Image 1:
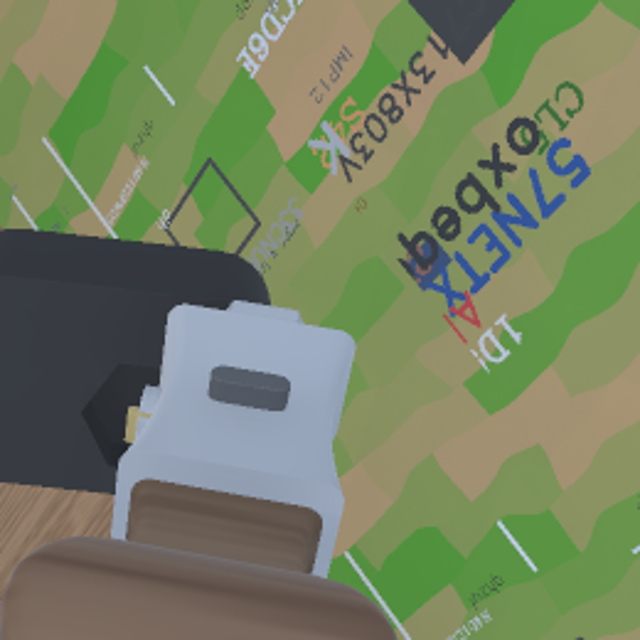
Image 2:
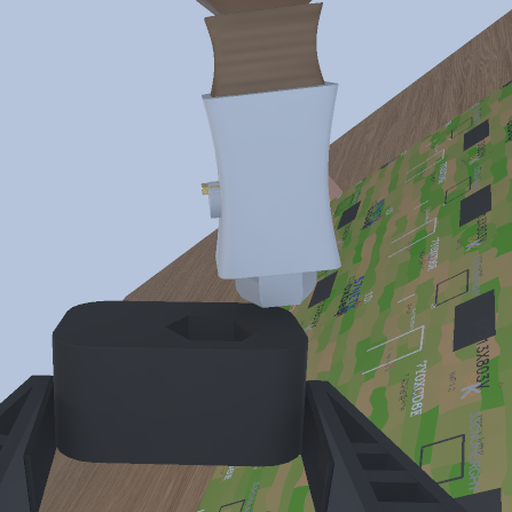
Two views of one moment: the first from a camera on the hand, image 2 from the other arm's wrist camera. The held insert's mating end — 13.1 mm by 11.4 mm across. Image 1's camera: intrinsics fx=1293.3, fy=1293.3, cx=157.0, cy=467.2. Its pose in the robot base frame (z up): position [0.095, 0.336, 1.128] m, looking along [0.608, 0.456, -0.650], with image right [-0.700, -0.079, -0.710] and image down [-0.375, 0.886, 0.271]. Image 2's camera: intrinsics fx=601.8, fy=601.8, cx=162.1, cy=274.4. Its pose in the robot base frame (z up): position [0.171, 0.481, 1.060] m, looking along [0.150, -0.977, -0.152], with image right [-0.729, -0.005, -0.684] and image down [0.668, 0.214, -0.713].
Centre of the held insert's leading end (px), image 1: (259, 347)
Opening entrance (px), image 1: (146, 419)
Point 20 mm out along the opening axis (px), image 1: (138, 507)
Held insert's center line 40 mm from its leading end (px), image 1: (211, 588)
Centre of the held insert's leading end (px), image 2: (276, 294)
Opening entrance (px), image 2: (213, 327)
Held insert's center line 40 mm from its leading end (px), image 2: (262, 33)
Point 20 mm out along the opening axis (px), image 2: (217, 191)
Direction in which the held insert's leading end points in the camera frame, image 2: [0.11, 0.94, 0.33]
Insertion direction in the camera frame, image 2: [-0.01, 0.98, 0.21]
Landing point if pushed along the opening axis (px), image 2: (276, 309)
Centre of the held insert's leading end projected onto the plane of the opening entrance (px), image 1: (258, 339)
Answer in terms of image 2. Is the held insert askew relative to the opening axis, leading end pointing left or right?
Right
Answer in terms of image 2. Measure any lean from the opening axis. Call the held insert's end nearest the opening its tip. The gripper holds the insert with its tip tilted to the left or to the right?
The tip is tilted to the right.
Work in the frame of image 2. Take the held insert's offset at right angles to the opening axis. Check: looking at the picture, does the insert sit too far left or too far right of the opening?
Too far right
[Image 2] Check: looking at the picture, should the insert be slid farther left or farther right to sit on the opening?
Farther left
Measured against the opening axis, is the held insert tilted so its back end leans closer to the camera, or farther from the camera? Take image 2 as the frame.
Closer
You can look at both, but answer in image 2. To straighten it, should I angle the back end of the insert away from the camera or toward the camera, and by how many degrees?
Away from the camera, 8 degrees
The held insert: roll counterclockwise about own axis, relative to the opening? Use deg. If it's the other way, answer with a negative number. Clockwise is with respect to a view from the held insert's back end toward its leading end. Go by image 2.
-1
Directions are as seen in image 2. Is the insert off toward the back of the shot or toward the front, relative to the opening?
Toward the back
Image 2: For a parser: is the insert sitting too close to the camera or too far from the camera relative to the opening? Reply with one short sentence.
It is too far from the camera.
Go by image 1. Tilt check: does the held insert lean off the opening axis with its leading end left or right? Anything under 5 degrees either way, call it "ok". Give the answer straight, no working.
Right
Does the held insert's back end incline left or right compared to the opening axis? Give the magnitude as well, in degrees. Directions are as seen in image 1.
Left, 8 degrees
